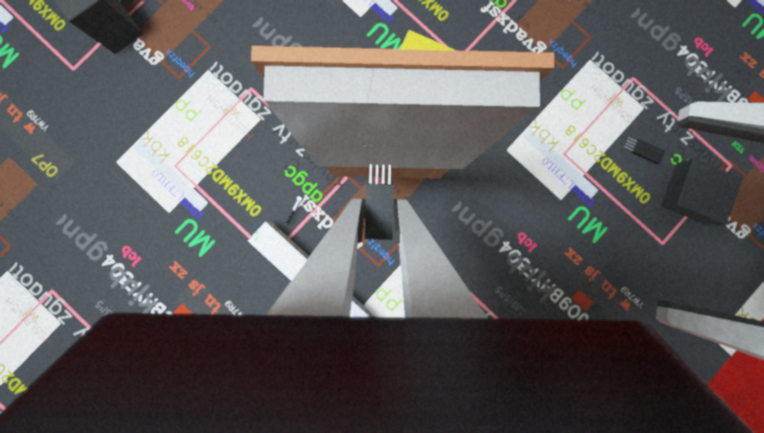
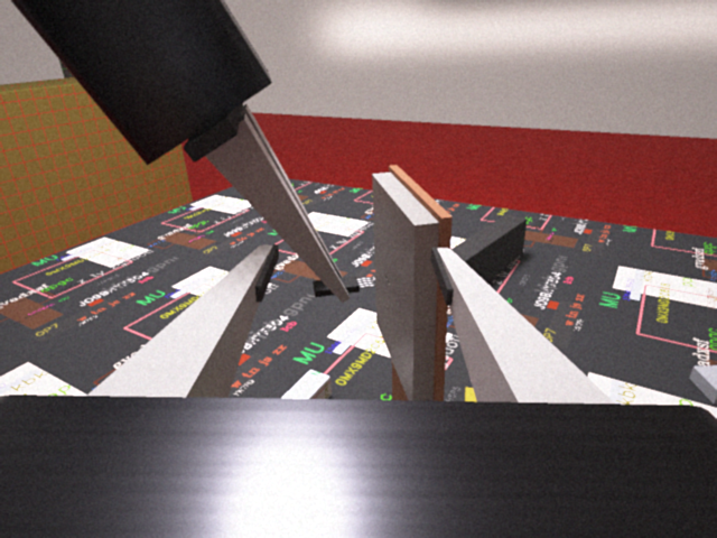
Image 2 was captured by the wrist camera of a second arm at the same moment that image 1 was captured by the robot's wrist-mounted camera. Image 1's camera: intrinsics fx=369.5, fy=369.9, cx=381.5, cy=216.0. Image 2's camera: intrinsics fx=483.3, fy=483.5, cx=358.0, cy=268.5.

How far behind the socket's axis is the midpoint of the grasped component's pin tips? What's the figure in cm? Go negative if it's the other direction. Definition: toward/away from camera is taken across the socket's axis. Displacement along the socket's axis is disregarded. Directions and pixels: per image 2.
-0.3

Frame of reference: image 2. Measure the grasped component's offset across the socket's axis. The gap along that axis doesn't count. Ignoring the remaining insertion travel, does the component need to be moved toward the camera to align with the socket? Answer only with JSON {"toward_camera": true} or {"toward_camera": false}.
{"toward_camera": false}

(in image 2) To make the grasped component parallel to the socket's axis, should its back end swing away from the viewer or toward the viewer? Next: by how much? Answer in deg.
toward, 0.5 degrees

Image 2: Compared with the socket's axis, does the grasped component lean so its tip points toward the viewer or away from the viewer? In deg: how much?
toward, 0.5 degrees
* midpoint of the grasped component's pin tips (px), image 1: x=380, y=165
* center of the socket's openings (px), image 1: x=373, y=145
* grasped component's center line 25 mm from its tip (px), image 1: x=378, y=227
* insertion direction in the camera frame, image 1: [0.02, -1.00, 0.06]
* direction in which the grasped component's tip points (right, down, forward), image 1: [0.03, -1.00, 0.06]
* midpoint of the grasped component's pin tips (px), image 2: x=372, y=281
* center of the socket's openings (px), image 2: x=387, y=279
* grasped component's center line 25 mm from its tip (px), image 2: x=323, y=287
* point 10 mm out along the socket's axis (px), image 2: x=368, y=282
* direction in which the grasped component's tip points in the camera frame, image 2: [0.98, -0.11, 0.14]
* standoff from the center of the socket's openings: 0.8 cm
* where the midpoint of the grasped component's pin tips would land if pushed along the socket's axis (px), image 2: x=388, y=279
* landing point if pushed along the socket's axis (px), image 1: x=380, y=144
